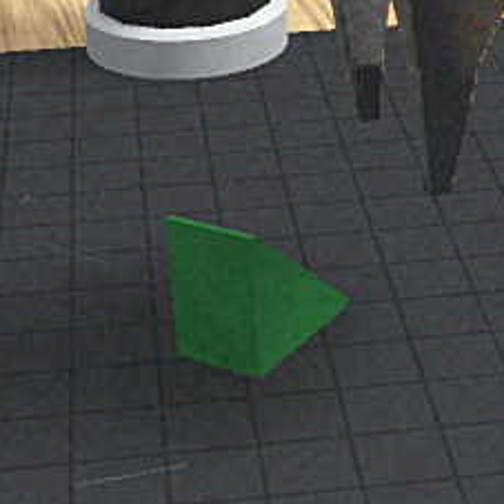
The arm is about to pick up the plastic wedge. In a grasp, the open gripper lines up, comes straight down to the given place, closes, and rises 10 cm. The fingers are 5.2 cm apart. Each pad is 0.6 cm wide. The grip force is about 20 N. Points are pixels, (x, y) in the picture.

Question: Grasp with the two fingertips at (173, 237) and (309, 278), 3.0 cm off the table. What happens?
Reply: It's held firmly, and lifts cleanly.
